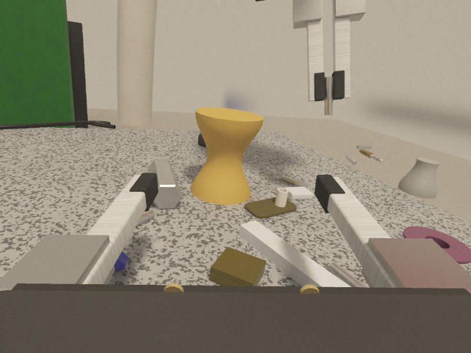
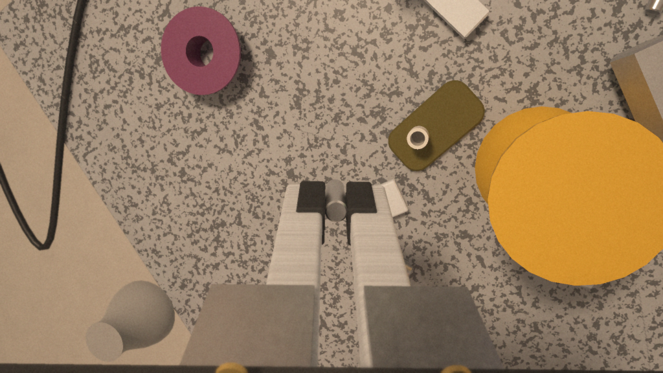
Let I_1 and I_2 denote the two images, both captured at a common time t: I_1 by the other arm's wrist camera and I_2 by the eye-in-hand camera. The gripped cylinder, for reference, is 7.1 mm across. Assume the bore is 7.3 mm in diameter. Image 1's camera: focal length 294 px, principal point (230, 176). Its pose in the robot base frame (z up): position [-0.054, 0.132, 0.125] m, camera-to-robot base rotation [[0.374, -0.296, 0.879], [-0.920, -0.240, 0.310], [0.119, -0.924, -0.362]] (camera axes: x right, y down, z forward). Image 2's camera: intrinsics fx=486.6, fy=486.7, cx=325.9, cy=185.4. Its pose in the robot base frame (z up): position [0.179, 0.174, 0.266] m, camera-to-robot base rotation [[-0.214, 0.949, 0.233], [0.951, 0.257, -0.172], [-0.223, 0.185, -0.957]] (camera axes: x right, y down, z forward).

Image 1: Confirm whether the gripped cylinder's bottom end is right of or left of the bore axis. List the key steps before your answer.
Tip at (328, 114), bore at (283, 190)
Gap along the axis ≈ 72.7 mm
Pushed straight in, it lands at (310, 190)
Its miss has a component of 26.9 px right
Scale that way ≈ 1.08 px/mm
Offset = 26.9 / 1.08 = 24.9 mm
=> Right
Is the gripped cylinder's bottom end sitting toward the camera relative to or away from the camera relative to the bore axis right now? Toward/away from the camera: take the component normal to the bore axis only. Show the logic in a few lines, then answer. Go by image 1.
Tip at (328, 114), bore at (283, 190)
Gap along the axis ≈ 72.7 mm
Pushed straight in, it lands at (310, 190)
Its miss has a component of 6.0 px away from the camera
Scale that way ≈ 0.39 px/mm
Offset = 6.0 / 0.39 = 15.4 mm
=> Away
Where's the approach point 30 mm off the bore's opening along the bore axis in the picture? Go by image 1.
(289, 159)
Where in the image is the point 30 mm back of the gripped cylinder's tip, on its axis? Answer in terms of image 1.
(328, 79)
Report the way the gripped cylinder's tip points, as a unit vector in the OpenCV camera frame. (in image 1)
[0.09, 0.95, 0.30]
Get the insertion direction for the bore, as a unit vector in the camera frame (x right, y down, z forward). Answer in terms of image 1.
[-0.12, 0.92, 0.36]
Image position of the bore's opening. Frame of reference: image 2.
(417, 138)
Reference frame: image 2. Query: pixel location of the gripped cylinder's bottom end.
(335, 188)
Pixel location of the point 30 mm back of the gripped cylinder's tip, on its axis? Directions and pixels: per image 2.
(336, 210)
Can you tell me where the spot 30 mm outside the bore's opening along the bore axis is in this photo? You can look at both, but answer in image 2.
(414, 144)
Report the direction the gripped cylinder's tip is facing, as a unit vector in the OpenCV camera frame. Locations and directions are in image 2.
[0.01, -0.22, 0.97]
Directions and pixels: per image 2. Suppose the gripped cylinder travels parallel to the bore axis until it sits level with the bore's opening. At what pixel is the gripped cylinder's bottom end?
(364, 161)
